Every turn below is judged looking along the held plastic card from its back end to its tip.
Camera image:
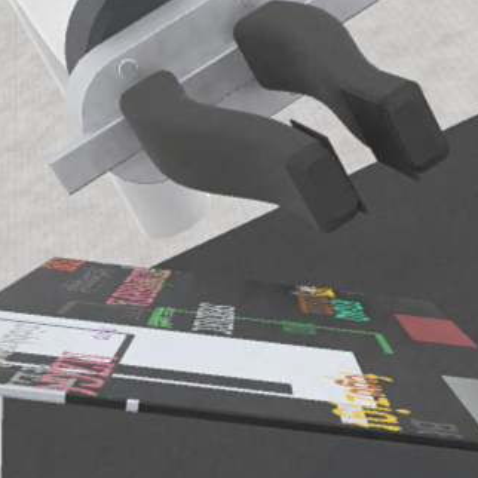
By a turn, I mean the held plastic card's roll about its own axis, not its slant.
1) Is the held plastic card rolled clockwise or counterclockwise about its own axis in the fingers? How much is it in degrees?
Clockwise, 6.8°
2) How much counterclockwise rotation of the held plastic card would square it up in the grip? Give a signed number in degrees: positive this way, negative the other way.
6.8
